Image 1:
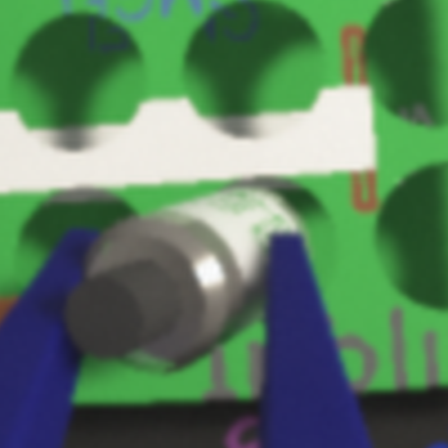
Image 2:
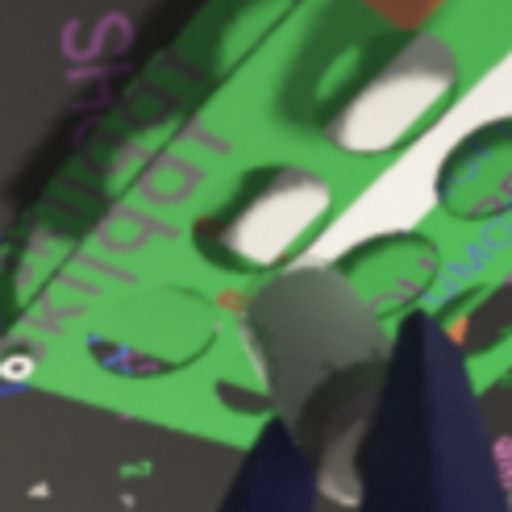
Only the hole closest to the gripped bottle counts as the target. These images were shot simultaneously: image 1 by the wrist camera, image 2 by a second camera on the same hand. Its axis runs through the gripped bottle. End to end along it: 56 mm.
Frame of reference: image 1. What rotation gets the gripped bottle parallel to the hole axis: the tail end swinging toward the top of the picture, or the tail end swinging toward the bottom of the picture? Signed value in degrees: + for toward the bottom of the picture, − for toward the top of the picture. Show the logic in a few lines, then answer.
Leading end at (253, 248)
50 mm back along its center line: (124, 308)
If it were straight, that would be at (213, 224)
The difference has a component of 84.2 px toward the bottom of the picture
At about 8.28 px/mm, that's 84.2 / 8.28 = 10.2 mm
Its tail end leans asin(10.2 / 50) = 12° that way, so its leading end points toward the top of the picture
So: -12
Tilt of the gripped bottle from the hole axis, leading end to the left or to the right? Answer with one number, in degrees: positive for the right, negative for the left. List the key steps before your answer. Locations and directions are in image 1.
Leading end at (253, 248)
50 mm back along its center line: (124, 308)
If it were straight, that would be at (213, 224)
The difference has a component of 91.4 px to the left
At about 8.19 px/mm, that's 91.4 / 8.19 = 11.2 mm
Its tail end leans asin(11.2 / 50) = 13° that way, so its leading end points to the right
So: +13
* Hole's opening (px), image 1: (263, 249)
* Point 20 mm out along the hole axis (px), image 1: (253, 242)
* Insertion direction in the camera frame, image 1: [0.05, 0.19, 0.98]
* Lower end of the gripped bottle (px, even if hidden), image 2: (290, 302)
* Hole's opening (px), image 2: (262, 221)
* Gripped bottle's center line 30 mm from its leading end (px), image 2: (350, 400)
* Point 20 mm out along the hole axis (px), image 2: (293, 299)
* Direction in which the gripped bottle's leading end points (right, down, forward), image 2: [-0.43, -0.43, 0.79]
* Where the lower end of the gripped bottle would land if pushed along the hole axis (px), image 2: (257, 219)
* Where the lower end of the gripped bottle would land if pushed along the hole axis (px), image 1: (264, 255)
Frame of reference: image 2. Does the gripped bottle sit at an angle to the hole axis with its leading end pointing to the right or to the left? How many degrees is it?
Left, 6°
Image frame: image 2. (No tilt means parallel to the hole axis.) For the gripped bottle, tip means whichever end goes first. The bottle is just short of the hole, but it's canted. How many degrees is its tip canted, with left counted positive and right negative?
+6°
